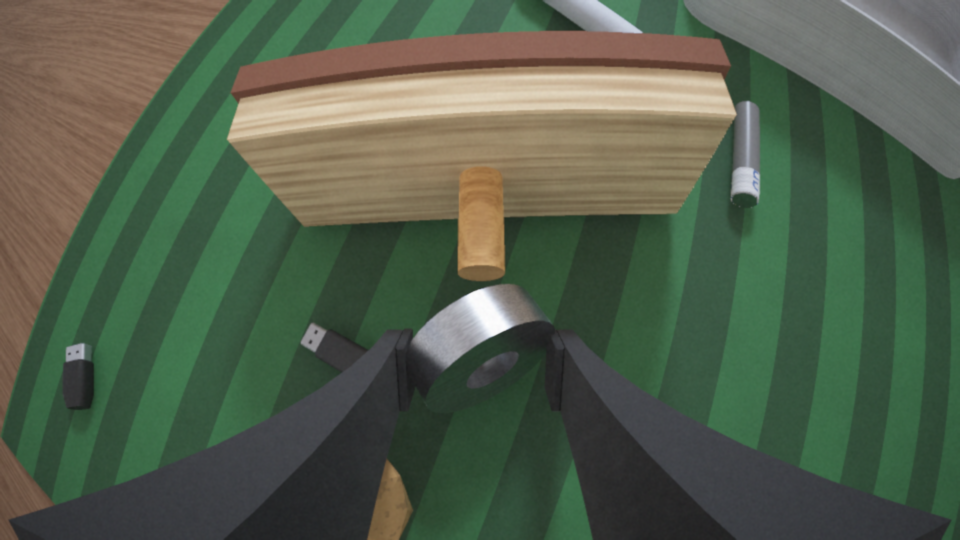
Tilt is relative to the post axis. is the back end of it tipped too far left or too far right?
right
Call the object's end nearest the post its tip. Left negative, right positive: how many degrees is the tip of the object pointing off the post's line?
-29.6°
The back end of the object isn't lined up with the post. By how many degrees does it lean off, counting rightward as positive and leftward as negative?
+29.6°
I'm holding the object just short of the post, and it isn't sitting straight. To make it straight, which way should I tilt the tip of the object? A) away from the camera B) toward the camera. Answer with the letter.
B
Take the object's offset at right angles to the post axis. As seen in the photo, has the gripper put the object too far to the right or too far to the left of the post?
It has put it too far to the left.
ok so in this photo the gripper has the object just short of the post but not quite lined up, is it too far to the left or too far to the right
too far to the left
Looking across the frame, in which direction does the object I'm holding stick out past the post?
To the left.
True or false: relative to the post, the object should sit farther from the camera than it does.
False
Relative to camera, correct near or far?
Near
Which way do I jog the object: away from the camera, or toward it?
toward
